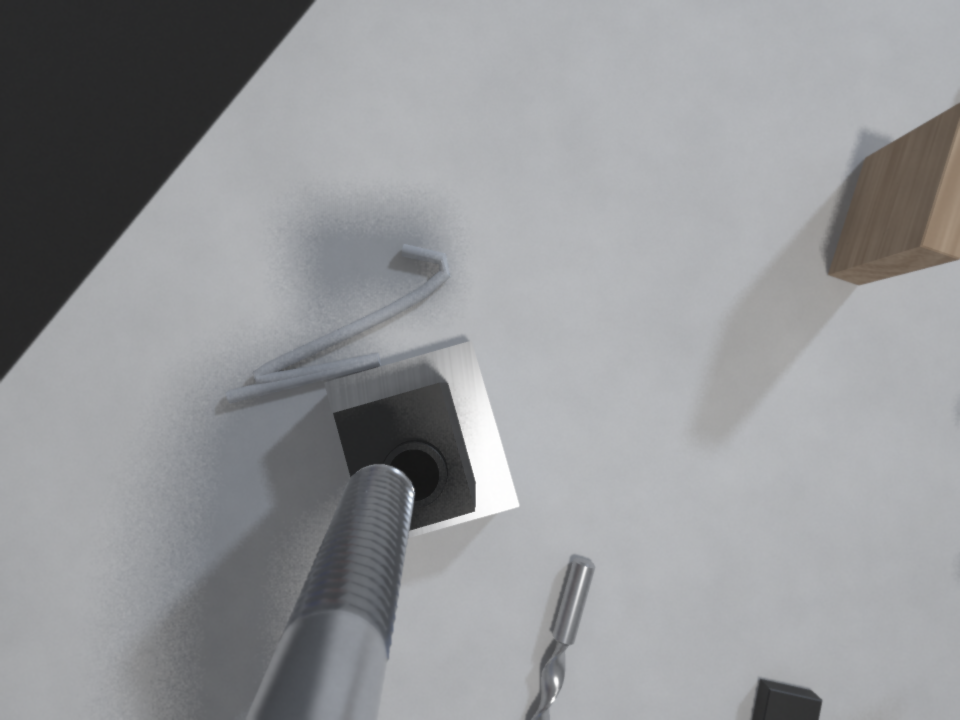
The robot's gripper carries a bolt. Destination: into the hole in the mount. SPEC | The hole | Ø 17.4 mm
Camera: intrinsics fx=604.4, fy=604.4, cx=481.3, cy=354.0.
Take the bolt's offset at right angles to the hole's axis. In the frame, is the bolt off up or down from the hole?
up
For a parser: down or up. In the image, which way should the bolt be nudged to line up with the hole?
down
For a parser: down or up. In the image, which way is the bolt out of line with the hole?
up
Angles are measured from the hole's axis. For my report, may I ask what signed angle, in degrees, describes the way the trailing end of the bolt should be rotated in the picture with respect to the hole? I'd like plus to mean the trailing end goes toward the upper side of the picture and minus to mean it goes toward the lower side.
+16°
